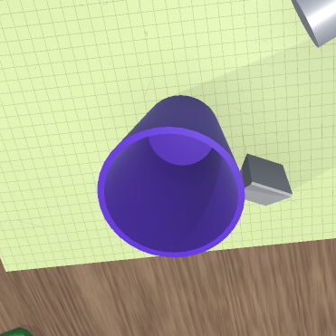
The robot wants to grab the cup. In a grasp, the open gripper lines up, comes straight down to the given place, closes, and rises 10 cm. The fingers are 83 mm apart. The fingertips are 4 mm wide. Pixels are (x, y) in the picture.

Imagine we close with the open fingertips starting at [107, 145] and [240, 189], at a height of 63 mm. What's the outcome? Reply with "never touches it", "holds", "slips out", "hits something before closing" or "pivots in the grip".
holds
